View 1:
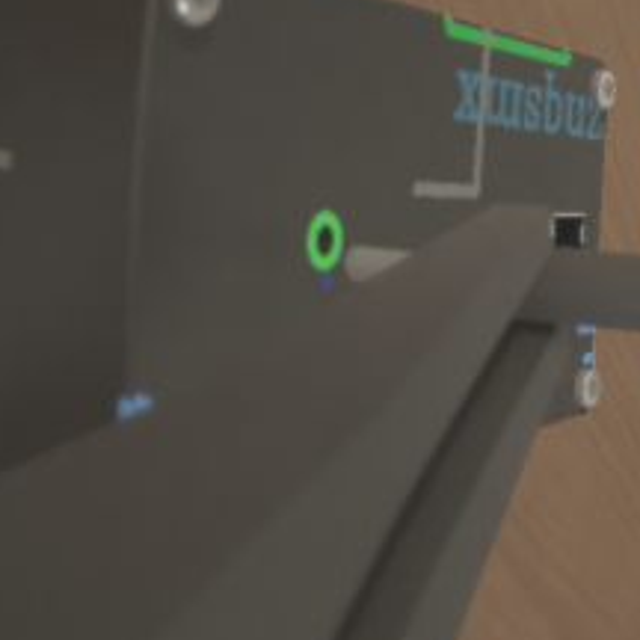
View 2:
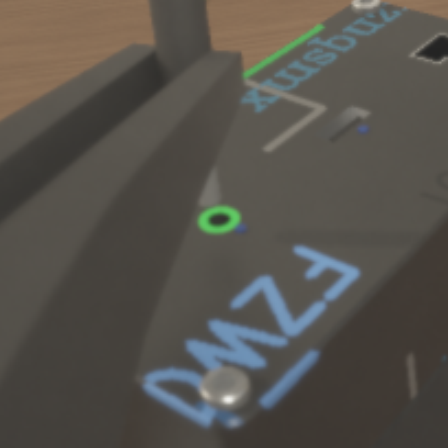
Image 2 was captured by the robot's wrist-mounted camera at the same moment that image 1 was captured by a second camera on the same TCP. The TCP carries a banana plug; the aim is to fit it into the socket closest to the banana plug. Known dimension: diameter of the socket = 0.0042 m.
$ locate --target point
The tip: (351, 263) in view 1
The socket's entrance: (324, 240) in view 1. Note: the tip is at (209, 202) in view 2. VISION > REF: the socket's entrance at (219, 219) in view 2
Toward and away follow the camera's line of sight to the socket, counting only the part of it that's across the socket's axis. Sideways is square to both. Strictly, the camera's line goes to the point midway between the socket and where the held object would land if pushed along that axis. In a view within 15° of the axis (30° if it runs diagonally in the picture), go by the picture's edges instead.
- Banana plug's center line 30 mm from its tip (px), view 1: (572, 286)
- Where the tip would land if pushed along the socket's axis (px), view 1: (309, 258)

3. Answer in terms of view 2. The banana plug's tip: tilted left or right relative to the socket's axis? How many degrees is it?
0°

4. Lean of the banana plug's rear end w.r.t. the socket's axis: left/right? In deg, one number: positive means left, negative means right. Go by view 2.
0
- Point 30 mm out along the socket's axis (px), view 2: (192, 63)
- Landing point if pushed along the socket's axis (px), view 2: (215, 233)
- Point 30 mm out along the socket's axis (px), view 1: (535, 262)

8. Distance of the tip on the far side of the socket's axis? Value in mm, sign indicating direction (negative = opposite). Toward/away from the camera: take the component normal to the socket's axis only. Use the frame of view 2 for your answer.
-3.7

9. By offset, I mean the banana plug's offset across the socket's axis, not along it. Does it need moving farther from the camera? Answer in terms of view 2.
Yes.
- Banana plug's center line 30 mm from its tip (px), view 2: (182, 37)

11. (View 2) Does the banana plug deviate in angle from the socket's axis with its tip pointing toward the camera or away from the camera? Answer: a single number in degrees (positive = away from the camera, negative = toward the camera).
0

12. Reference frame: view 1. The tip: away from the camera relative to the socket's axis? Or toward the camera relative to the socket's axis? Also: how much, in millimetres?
Toward, 3.0 mm
